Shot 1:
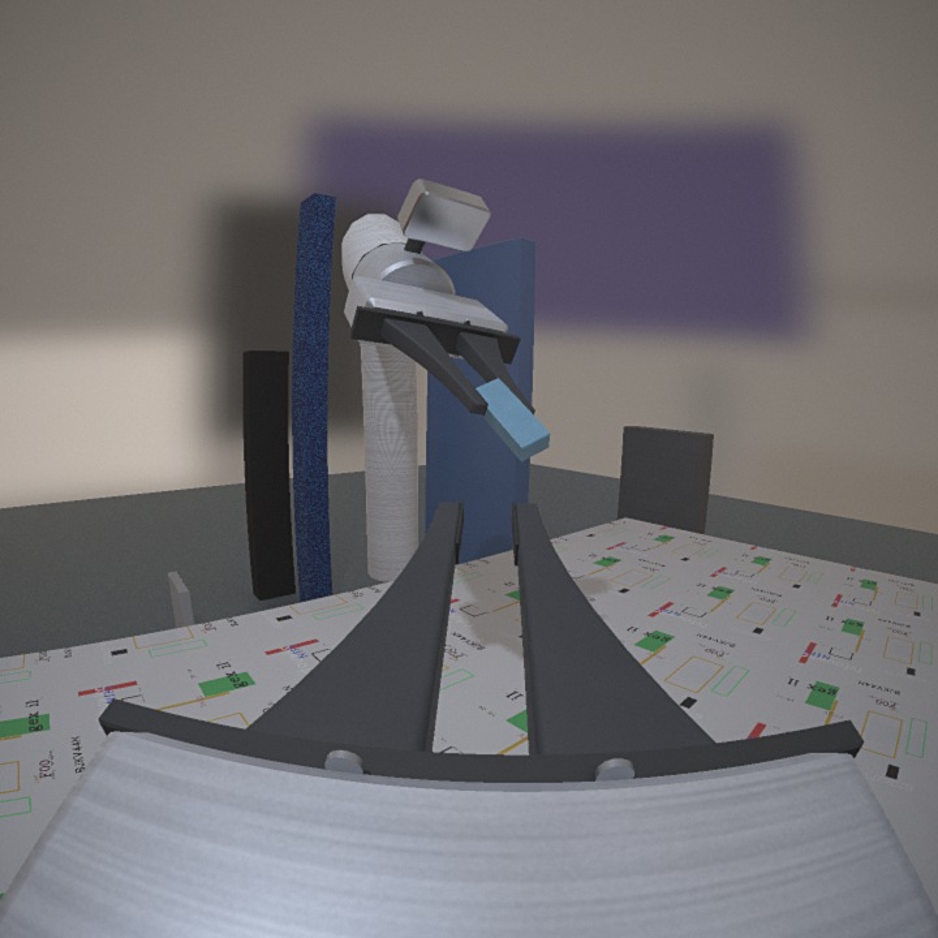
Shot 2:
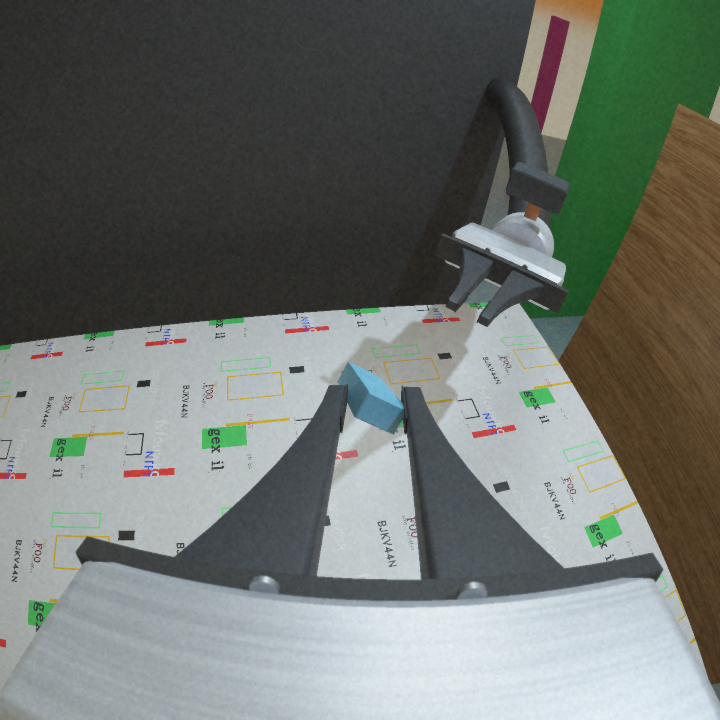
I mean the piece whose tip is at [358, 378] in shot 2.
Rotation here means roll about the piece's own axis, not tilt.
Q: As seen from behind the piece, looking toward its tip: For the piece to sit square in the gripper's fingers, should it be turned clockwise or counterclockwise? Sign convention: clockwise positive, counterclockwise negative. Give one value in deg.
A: -27.9
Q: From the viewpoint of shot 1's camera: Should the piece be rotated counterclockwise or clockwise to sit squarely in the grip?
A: Clockwise
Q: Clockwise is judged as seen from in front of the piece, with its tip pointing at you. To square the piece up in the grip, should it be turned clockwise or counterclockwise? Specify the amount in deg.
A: Clockwise, 27.9°
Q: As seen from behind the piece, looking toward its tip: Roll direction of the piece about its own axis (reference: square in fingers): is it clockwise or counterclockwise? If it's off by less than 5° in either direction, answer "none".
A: Clockwise
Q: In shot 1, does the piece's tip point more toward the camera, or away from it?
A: Toward
